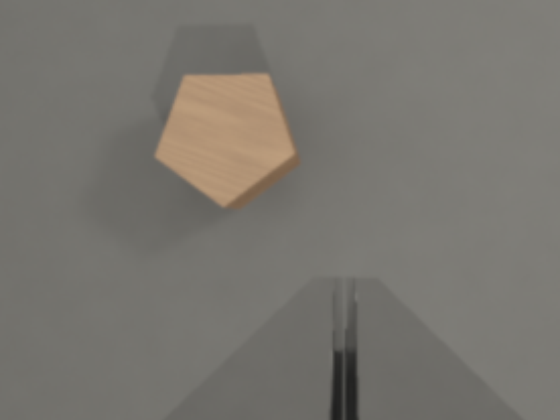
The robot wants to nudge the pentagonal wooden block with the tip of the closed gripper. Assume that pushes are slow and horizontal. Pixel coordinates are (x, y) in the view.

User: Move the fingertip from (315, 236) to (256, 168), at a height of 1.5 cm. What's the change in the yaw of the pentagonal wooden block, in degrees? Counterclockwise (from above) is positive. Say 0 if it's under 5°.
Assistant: 0
